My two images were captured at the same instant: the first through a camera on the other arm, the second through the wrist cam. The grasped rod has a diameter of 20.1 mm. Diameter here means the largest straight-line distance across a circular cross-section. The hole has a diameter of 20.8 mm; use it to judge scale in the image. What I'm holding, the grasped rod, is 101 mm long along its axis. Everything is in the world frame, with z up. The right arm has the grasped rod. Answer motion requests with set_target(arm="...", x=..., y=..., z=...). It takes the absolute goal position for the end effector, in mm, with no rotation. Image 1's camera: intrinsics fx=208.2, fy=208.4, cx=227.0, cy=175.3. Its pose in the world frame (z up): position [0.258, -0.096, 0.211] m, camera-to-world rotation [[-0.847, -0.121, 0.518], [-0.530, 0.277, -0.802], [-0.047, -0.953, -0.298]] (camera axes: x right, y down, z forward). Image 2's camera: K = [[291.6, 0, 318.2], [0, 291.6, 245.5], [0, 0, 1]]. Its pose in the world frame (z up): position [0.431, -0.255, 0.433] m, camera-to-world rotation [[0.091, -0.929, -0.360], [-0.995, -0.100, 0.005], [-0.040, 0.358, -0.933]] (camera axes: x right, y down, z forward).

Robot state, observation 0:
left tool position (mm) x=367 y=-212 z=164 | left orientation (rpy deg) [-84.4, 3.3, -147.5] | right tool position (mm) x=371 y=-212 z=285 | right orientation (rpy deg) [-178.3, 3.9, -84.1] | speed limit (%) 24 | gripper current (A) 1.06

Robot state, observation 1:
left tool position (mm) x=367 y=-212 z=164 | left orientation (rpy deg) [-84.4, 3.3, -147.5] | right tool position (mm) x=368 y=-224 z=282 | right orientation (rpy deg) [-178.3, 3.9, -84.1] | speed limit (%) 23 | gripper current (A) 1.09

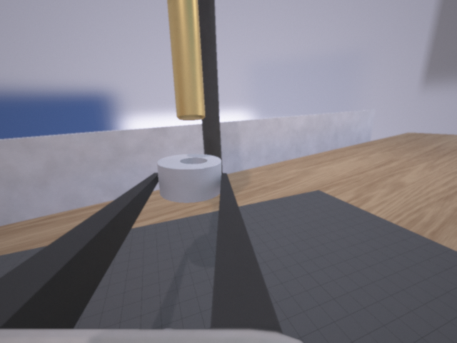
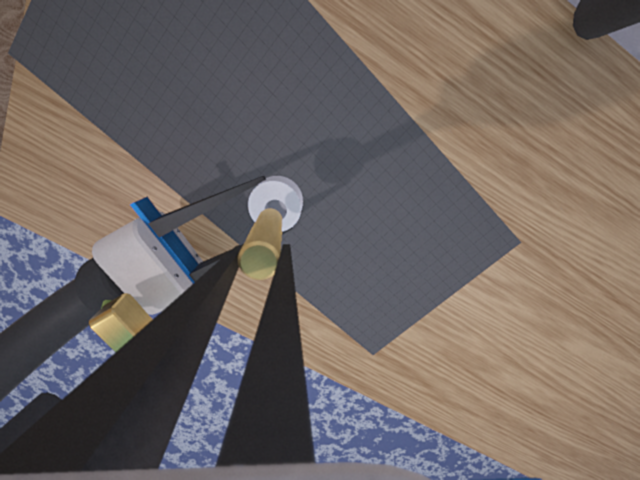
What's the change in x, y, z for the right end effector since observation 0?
x=-3 y=-12 z=-3

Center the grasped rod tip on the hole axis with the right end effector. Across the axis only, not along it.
set_target(arm="right", x=367, y=-224, z=282)

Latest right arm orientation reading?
[-178.3, 3.9, -84.1]
